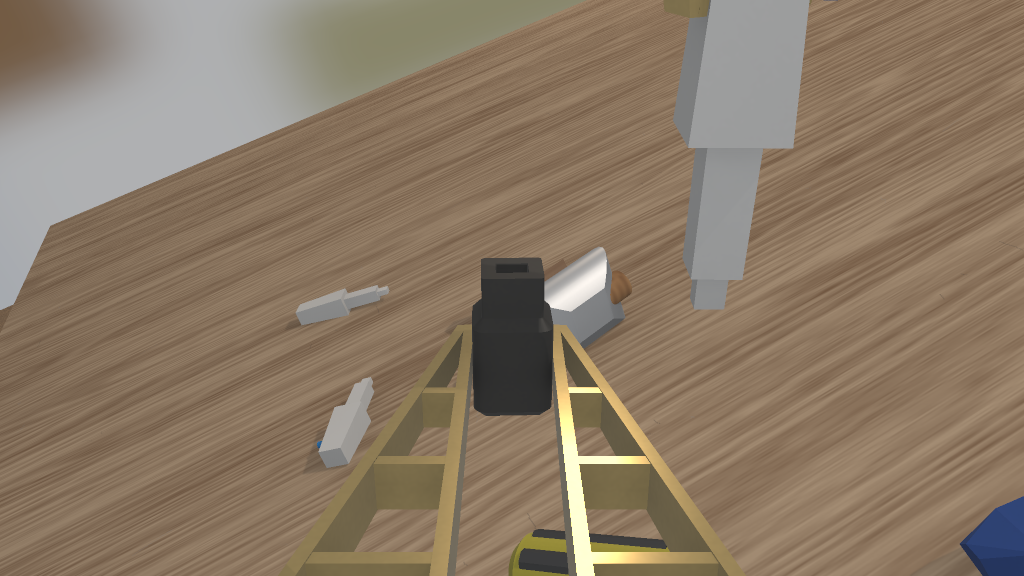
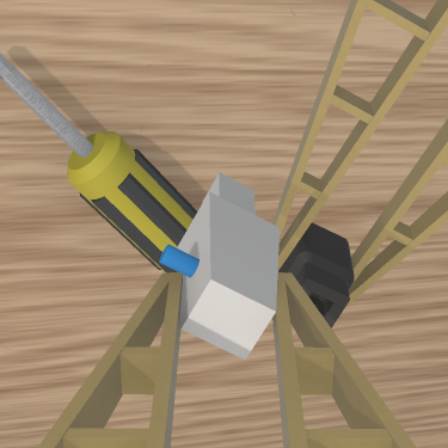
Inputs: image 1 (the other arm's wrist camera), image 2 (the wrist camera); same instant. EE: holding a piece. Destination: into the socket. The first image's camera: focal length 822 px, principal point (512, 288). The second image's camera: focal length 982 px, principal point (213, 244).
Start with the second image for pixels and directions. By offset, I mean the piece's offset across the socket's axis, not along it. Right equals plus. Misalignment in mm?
-16.1 mm

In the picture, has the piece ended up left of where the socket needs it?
Yes

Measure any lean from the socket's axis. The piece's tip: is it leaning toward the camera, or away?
away

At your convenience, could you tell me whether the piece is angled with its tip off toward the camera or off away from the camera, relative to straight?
Away

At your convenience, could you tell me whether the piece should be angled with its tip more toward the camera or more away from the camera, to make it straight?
Toward

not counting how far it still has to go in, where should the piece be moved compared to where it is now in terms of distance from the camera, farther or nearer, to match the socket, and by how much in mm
farther, 25.1 mm

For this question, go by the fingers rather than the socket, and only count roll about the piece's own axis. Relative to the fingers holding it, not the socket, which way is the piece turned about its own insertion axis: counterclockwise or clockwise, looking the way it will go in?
Clockwise

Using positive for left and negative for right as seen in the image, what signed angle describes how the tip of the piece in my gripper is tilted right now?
2°
